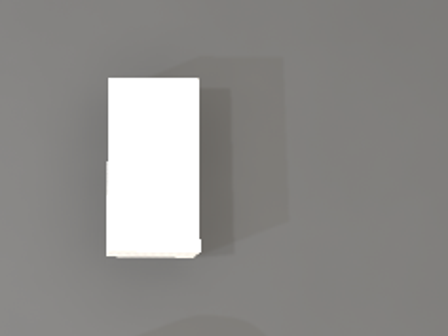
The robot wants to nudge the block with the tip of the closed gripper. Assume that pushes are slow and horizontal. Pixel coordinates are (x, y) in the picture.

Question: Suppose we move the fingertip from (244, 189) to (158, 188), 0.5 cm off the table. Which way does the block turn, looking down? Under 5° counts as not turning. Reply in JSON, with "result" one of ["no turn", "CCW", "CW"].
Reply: {"result": "CW"}
